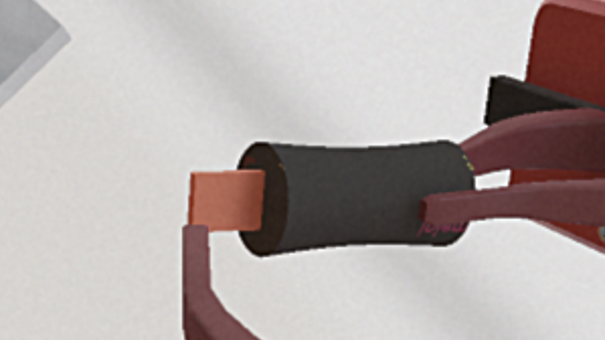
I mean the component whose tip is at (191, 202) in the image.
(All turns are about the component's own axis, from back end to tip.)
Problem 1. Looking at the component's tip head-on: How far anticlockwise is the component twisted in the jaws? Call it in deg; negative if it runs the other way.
6
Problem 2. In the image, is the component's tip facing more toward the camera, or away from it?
Toward
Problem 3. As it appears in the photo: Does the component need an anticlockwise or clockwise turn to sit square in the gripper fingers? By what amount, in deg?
6 degrees clockwise
